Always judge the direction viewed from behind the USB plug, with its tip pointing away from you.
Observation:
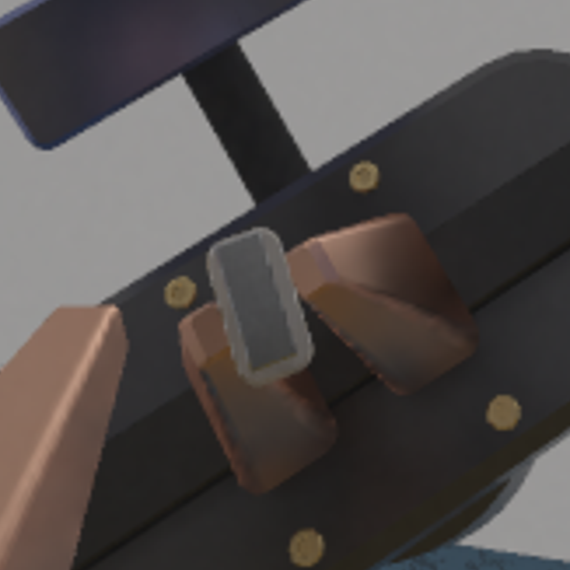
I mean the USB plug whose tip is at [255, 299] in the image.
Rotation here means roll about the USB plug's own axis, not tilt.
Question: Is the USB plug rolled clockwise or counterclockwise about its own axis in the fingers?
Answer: counterclockwise

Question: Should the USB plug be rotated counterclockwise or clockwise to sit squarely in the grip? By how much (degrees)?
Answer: clockwise, 12 degrees
